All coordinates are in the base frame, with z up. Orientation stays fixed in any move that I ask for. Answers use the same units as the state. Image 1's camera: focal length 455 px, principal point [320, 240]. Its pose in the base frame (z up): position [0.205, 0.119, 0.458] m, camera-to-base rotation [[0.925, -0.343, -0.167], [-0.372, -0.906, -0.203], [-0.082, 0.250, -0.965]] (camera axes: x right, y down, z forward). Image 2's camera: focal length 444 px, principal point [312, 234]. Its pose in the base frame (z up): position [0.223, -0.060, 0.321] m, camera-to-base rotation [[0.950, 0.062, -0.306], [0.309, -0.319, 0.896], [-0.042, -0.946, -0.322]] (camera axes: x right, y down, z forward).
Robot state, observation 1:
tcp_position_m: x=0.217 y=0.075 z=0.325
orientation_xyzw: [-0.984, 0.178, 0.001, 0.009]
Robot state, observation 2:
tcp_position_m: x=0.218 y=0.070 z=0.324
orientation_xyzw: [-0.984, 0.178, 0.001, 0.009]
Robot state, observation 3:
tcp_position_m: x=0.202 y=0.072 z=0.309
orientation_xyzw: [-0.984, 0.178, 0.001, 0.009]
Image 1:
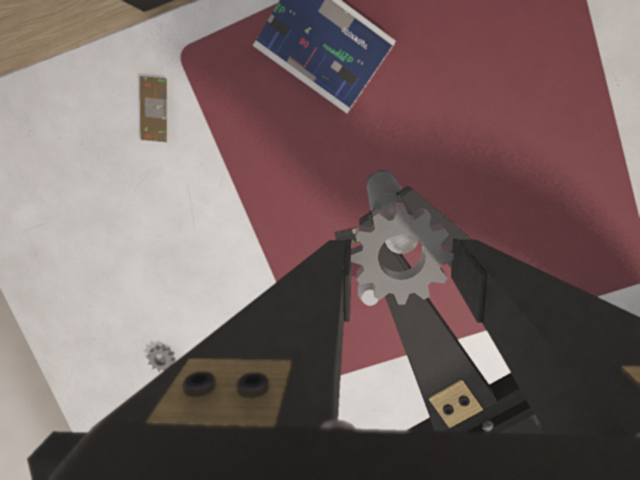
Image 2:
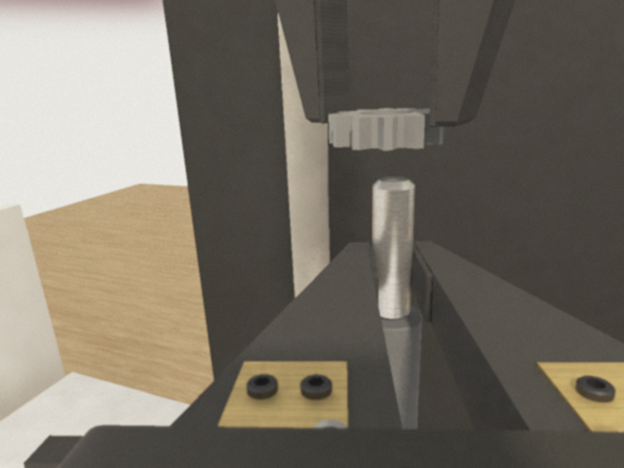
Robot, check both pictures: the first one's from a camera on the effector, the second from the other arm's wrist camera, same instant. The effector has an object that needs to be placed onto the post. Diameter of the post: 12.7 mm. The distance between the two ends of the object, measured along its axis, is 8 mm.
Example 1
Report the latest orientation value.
[-0.984, 0.178, 0.001, 0.009]
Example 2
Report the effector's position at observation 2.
x=0.218 y=0.070 z=0.324
